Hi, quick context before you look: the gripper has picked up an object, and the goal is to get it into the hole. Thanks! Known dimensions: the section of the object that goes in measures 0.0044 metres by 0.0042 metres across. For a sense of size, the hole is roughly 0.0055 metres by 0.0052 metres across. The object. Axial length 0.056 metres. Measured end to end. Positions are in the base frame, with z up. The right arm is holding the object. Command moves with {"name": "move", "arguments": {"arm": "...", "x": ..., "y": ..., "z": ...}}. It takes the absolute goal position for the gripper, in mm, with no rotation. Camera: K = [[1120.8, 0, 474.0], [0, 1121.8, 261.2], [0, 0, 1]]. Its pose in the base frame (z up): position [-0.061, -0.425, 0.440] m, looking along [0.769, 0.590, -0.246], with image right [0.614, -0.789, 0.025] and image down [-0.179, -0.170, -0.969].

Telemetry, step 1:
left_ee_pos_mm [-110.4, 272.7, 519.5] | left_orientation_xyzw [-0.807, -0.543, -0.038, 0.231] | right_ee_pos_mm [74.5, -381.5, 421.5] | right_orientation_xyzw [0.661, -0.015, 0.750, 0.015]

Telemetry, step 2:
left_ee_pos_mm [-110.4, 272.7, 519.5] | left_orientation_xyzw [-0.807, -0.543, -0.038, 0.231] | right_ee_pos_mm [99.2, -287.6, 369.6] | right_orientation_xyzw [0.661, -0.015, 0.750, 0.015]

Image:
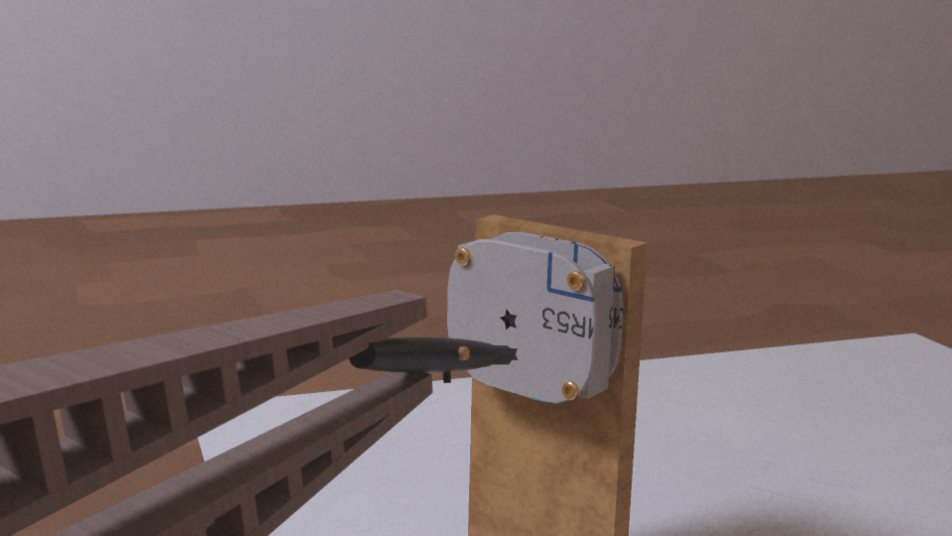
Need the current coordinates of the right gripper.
[99.2, -287.6, 369.6]
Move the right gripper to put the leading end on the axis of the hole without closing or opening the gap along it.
{"name": "move", "arguments": {"arm": "right", "x": 99.2, "y": -270.7, "z": 369.1}}
